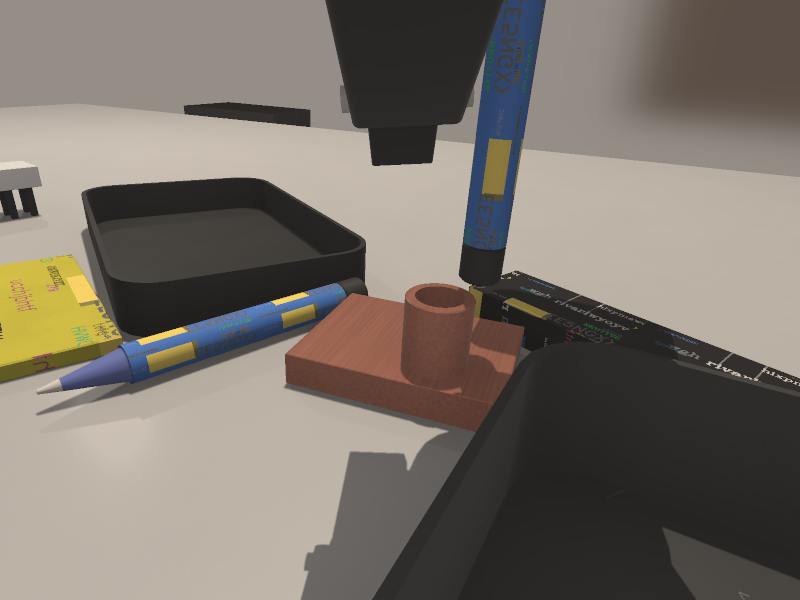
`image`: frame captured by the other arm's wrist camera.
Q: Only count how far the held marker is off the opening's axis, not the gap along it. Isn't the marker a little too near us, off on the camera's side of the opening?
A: No
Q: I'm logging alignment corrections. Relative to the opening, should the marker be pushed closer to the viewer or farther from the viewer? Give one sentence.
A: It should be pushed closer to the viewer.
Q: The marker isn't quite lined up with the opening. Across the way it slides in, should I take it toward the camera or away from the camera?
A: toward
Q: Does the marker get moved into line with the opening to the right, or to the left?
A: left
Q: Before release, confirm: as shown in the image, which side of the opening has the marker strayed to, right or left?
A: Right
